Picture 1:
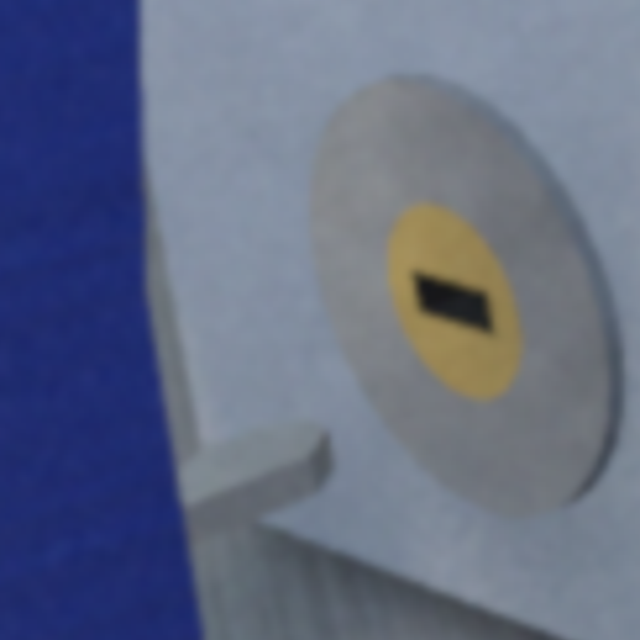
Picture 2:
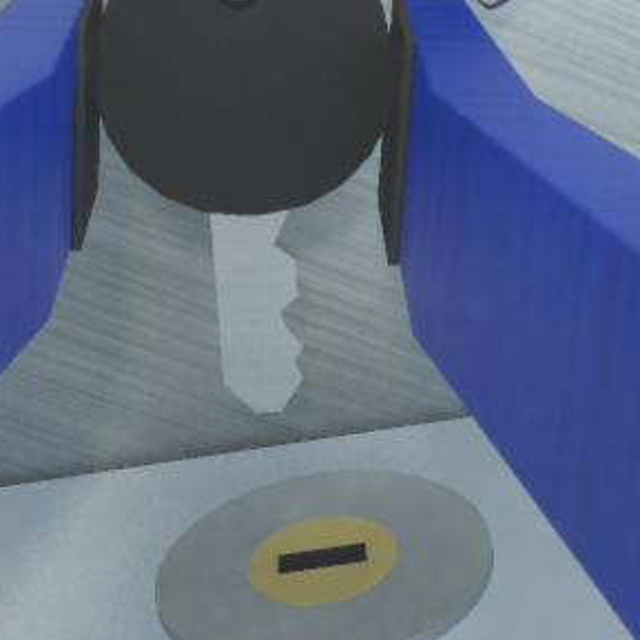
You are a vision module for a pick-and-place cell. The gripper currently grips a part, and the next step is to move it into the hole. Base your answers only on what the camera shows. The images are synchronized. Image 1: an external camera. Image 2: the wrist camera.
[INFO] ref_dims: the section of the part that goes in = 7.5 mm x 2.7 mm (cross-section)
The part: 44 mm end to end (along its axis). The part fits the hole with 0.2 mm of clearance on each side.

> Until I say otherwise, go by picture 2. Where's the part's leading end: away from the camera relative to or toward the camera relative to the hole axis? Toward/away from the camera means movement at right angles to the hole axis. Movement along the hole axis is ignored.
away

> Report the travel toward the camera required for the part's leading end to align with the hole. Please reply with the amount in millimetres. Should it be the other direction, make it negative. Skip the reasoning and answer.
+4.3

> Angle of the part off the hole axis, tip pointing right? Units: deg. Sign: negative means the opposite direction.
-5

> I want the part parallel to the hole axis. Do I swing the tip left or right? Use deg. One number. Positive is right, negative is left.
+5
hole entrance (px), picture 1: (453, 302)
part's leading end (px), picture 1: (322, 443)
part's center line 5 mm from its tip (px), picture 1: (253, 471)
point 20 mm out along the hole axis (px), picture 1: (202, 411)
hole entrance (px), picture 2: (322, 558)
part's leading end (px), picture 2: (269, 404)
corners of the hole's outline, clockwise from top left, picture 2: (278, 555), (365, 542), (367, 561), (278, 574)
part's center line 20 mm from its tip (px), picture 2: (253, 193)
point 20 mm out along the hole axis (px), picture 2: (287, 355)
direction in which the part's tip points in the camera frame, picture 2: [0.06, 0.96, 0.27]
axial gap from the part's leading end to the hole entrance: 13.6 mm
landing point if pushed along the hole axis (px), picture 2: (292, 537)
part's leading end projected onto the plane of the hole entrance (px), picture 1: (488, 367)

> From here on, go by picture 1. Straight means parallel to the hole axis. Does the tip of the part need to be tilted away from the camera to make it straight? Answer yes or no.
yes
